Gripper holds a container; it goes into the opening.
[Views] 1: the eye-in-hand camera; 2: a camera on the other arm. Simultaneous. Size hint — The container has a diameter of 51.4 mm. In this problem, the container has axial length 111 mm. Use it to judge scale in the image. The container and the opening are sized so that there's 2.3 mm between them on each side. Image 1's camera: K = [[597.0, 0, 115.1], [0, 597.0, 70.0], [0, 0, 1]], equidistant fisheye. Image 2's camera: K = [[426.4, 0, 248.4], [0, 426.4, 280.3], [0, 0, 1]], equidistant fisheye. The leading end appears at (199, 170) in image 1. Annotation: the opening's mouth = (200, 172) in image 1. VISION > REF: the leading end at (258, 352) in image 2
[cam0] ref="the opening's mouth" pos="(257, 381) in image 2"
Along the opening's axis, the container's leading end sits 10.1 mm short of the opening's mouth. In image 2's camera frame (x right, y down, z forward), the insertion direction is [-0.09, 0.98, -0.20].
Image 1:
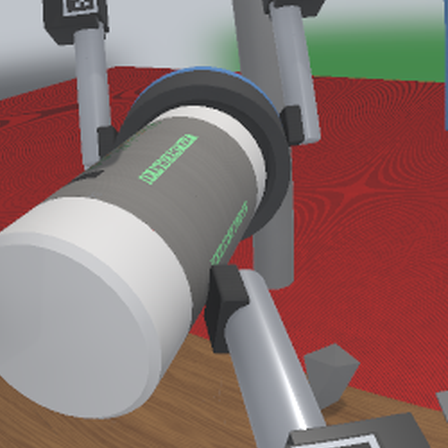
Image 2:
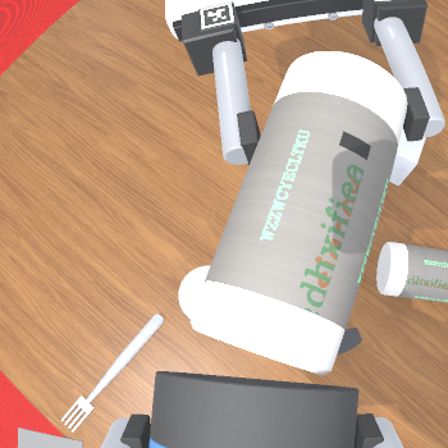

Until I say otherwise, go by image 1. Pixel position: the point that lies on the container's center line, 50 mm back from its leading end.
(151, 226)
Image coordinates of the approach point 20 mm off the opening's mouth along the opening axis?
(198, 193)
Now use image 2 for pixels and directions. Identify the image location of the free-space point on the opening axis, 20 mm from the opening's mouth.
(262, 326)
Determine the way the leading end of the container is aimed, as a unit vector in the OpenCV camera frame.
[-0.34, 0.93, -0.13]
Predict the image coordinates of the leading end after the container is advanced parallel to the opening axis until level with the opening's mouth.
(255, 381)
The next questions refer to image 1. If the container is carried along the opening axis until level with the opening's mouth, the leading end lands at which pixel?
(200, 160)
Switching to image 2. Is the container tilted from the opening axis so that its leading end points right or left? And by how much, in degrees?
Left, 14.5 degrees
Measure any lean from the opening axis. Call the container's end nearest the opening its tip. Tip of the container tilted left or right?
Left
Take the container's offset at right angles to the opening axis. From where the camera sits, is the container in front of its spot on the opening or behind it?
in front
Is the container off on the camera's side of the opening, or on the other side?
the camera's side
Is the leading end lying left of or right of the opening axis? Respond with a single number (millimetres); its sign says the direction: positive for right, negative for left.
-1
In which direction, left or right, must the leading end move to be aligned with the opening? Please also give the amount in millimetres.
Right, 1 mm
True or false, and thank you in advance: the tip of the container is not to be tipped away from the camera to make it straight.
True
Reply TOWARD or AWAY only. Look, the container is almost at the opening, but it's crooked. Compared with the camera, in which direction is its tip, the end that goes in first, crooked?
AWAY
